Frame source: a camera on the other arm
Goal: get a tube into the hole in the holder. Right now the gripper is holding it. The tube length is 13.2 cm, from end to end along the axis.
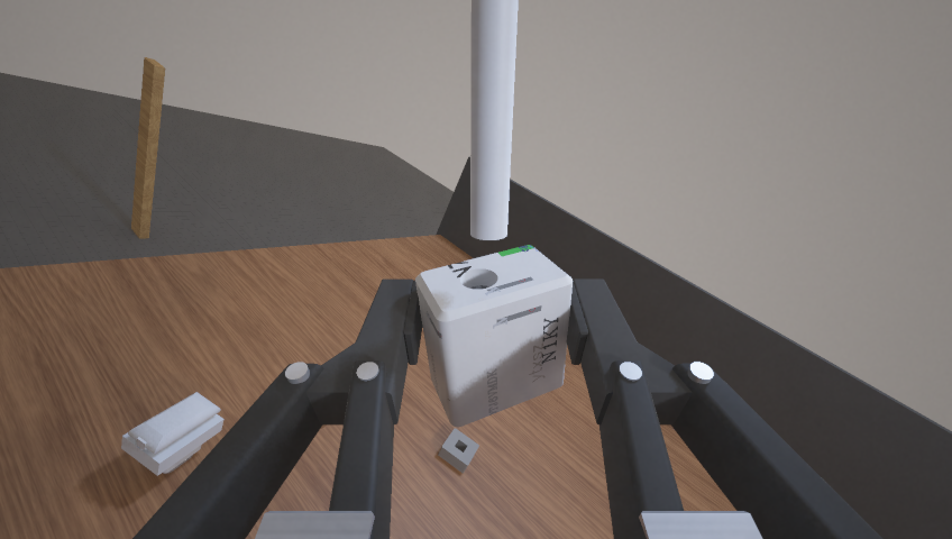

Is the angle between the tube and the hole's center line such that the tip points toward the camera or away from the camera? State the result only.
Toward
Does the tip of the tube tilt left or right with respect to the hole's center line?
Left
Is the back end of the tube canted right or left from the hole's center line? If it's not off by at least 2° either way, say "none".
Right
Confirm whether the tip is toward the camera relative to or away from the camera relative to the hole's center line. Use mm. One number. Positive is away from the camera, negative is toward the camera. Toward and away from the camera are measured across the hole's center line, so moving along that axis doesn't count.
+1.4
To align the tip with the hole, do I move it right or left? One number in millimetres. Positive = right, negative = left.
-3.0
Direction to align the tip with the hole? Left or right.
Left
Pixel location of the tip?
(488, 233)
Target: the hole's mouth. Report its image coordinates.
(479, 278)
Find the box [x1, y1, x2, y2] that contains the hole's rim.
[460, 268, 497, 289]
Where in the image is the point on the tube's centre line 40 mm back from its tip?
(493, 45)
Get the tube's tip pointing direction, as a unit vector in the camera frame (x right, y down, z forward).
[-0.01, 0.90, 0.43]
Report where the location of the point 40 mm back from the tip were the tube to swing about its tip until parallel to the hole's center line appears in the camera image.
(481, 44)
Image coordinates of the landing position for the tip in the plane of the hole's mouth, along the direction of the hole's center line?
(490, 275)
